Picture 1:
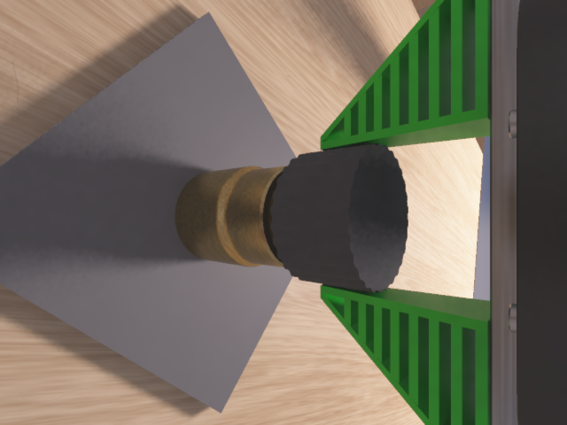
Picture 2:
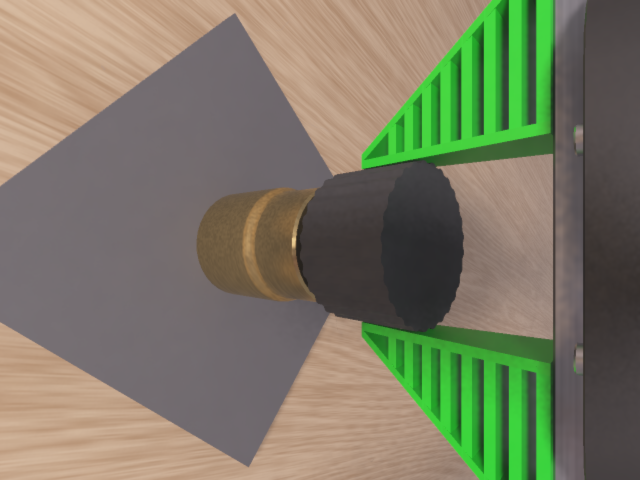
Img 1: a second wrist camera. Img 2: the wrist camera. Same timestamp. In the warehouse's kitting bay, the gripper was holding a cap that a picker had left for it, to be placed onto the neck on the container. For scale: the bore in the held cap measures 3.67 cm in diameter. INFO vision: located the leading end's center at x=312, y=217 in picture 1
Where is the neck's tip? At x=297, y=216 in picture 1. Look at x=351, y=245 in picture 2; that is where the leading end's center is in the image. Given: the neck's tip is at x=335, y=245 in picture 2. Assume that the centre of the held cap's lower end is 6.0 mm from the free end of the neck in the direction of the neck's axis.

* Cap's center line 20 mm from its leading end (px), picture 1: x=370, y=217
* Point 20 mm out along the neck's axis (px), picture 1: x=350, y=217
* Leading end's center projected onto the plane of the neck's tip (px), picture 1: x=297, y=216
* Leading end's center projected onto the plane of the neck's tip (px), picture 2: x=335, y=245
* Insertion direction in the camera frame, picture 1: [-0.75, 0.00, 0.66]
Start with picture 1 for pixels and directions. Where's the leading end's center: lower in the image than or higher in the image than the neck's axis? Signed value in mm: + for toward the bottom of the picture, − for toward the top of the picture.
0.0
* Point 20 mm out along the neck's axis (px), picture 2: x=394, y=245
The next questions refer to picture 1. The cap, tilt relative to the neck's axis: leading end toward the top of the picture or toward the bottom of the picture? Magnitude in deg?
0 deg
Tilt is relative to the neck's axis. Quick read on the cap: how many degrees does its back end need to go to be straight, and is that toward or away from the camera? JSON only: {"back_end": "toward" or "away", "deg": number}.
{"back_end": "toward", "deg": 2}
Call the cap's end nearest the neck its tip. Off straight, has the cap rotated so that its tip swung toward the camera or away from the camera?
Toward the camera
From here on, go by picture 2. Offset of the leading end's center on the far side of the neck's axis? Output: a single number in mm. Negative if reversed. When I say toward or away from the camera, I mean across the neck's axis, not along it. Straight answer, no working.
0.0
